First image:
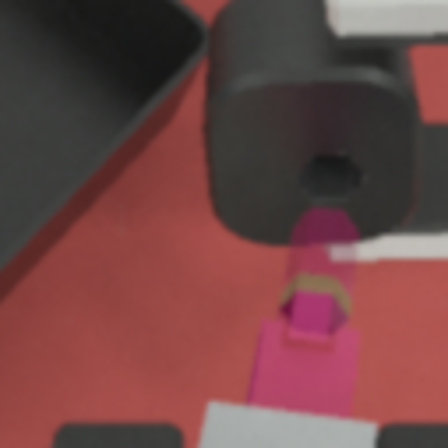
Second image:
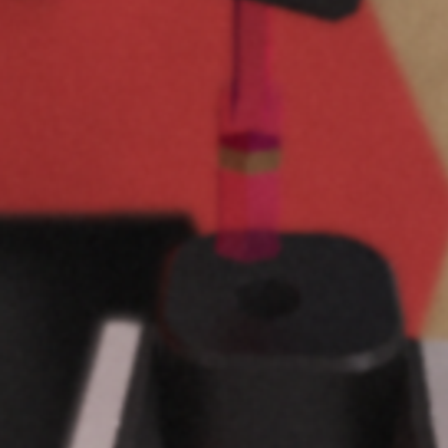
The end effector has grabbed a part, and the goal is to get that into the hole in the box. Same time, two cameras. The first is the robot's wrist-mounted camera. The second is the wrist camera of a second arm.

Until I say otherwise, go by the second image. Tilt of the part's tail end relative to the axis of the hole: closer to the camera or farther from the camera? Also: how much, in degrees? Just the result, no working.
farther, 9°
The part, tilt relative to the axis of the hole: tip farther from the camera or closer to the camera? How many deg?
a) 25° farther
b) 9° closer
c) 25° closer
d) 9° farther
b
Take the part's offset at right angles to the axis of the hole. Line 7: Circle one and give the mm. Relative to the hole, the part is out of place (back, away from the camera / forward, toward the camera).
Back, away from the camera, 0.7 mm
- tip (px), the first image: (326, 228)
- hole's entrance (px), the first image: (330, 178)
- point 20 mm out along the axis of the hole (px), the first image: (340, 319)
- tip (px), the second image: (247, 247)
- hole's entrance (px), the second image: (266, 296)
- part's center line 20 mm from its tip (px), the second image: (252, 61)
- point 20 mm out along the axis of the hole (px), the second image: (271, 129)
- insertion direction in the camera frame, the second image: [-0.01, 0.89, 0.46]
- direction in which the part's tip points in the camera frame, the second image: [-0.02, 0.95, 0.32]
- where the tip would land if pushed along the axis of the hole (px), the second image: (246, 292)
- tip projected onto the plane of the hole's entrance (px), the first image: (324, 192)
